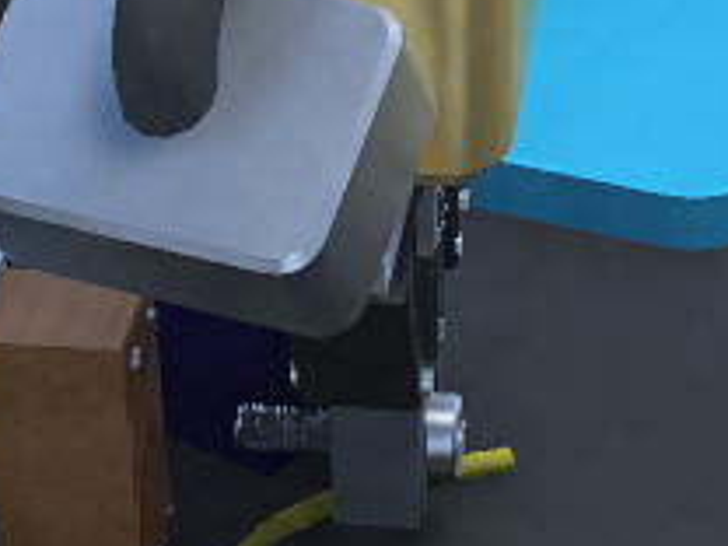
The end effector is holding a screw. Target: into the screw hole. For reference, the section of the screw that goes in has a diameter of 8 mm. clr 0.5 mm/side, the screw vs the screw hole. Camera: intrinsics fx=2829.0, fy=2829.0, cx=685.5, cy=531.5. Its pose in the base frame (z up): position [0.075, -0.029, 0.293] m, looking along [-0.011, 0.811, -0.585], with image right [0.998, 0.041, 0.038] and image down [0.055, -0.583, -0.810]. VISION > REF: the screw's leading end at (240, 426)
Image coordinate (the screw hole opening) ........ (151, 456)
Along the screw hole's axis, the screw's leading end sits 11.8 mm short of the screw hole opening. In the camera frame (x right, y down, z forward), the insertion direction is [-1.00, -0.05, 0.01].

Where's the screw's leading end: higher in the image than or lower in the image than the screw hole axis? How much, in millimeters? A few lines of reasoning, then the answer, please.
Tip at (240, 426), screw hole at (151, 456)
Gap along the axis ≈ 11.8 mm
Pushed straight in, it lands at (171, 422)
Its miss has a component of 35.4 px up in the image
Scale that way ≈ 5.92 px/mm
Offset = 35.4 / 5.92 = 6.0 mm
=> higher, 6.0 mm
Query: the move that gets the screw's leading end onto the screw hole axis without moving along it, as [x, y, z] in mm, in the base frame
[0.0, -16.5, 4.1]
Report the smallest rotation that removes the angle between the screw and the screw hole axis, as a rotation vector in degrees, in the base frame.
[0, 0, 0]
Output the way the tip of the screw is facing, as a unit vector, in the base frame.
[-1.00, 0.00, 0.00]
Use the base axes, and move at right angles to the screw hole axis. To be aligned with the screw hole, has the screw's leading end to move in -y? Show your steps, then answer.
Move down in the image ≈ 6.0 mm, along [0.00, -0.57, -0.82]
Move away from the camera ≈ -15.9 mm, along [0.00, 0.82, -0.57]
y: 6.0 × -0.57 + -15.9 × 0.82 = -16.5 mm
=> yes
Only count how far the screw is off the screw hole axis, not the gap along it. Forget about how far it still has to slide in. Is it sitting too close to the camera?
No
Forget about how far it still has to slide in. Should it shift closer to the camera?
Yes
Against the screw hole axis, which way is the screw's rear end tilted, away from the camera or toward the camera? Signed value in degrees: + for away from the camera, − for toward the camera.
0
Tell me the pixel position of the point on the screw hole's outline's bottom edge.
(149, 483)
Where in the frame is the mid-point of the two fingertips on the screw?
(389, 471)
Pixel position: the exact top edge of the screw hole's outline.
(152, 429)
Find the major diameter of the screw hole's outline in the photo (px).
54 px
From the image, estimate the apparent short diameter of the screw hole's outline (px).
11 px
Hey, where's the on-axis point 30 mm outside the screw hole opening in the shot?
(331, 466)
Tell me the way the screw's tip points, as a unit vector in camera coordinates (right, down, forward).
[-1.00, -0.05, 0.01]
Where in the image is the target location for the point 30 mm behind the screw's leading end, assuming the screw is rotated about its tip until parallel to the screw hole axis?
(414, 435)
